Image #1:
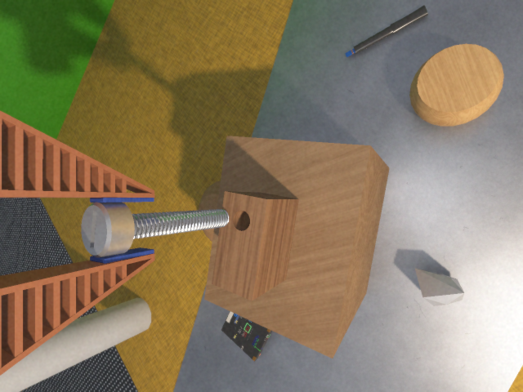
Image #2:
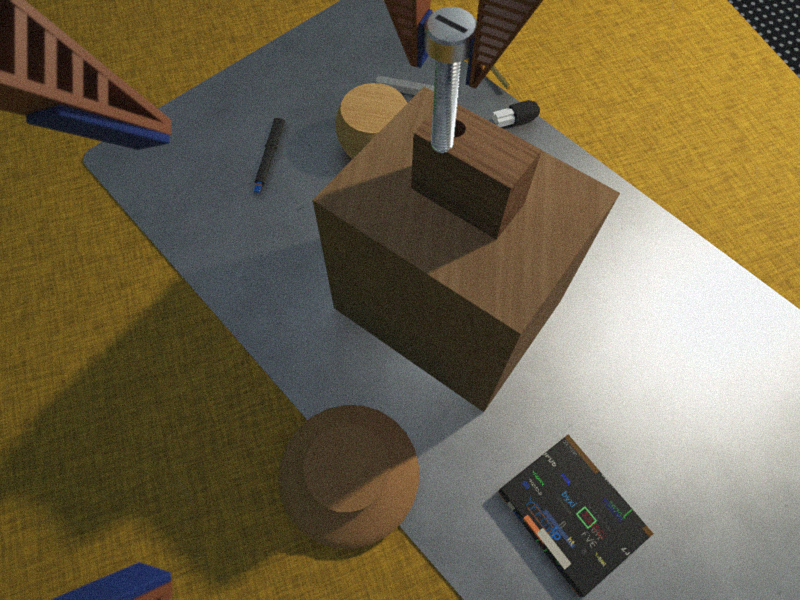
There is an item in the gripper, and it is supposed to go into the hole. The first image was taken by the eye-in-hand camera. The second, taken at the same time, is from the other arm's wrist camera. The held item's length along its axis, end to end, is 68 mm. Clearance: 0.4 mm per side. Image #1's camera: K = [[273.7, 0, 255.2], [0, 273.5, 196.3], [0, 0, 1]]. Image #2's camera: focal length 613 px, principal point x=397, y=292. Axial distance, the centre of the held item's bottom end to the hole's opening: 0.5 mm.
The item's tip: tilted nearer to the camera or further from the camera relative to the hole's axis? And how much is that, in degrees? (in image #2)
Further, 3°
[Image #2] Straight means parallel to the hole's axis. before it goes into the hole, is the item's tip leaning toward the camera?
no
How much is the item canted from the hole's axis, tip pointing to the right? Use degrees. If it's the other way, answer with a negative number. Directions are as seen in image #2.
1
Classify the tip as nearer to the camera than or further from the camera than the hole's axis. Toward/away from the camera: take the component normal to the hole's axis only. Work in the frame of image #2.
Nearer
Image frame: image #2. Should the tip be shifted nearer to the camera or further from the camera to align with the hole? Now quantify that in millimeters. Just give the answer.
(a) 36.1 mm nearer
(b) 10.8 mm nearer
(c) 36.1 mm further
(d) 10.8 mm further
d
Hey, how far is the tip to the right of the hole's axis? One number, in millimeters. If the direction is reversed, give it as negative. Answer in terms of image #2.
-4.9
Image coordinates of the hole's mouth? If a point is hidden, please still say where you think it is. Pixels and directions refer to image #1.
x=241, y=220
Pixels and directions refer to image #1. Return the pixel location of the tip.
x=222, y=217
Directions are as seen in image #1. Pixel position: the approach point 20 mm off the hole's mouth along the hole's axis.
x=217, y=223
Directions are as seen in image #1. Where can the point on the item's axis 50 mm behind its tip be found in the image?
x=140, y=225
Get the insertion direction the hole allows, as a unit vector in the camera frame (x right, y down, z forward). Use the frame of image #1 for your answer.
[0.50, 0.01, 0.86]
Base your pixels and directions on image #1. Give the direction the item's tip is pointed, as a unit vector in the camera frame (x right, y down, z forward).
[0.55, 0.00, 0.84]
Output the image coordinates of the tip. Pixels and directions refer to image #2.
x=441, y=144
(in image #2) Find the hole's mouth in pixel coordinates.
x=454, y=128
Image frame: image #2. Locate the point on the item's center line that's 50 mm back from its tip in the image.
x=448, y=61
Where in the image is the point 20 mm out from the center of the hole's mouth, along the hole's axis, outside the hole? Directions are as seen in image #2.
x=458, y=96
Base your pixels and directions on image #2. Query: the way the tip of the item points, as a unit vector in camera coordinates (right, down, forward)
[0.01, 0.41, 0.91]
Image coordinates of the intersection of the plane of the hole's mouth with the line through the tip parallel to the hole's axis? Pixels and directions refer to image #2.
x=441, y=145
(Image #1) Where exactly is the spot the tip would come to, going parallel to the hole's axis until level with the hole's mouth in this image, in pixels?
x=223, y=217
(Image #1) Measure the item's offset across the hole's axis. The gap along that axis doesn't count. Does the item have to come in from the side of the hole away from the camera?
Yes
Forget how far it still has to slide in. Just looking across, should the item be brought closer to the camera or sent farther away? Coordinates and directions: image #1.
closer
